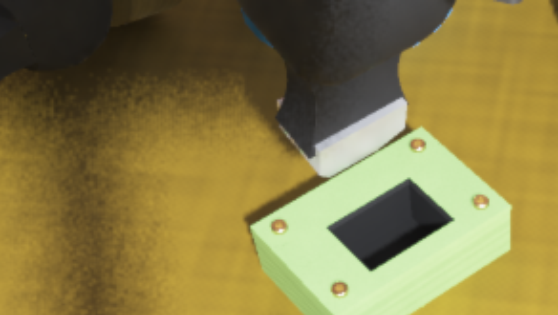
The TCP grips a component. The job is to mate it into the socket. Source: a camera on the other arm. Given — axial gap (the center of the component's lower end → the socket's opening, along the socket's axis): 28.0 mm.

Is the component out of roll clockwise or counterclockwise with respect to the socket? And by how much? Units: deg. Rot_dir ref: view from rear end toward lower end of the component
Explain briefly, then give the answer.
Across its lower end, its midline runs from [317, 163] to [365, 136]
Matched to the socket, that would run from [318, 163] to [365, 136]
So it's rolled about 0°
Answer: 0°

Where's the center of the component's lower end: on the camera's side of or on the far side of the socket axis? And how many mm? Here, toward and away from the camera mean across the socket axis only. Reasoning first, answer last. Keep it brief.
Lower end at [341, 150], socket at [390, 223]
Gap along the axis ≈ 28.0 mm
Pushed straight in, it lands at [355, 232]
Its miss has a component of 4.1 px towards the camera
Scale that way ≈ 2.93 px/mm
Offset = 4.1 / 2.93 = 1.4 mm
Answer: 1.4 mm to the camera's side

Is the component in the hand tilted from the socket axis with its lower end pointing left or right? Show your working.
Lower end at [341, 150]
30 mm back along its center line: [343, 59]
If it were straight, that would be at [324, 41]
The difference has a component of 16.9 px right
At about 4.83 px/mm, that's 16.9 / 4.83 = 3.5 mm
Its rear end leans asin(3.5 / 30) = 7° that way, so its lower end points left
Answer: Left

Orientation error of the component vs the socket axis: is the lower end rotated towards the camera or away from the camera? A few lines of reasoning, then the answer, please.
If it were straight, the component would be seen about 47° from end-on
It's seen about 37° from end-on
Its rear end leans 47 - 37 = 10° towards the camera, so its lower end points away from the camera
Answer: Away
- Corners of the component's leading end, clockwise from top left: [306, 149], [353, 123], [376, 150], [329, 177]
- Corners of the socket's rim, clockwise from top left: [331, 227], [408, 181], [449, 219], [371, 268]
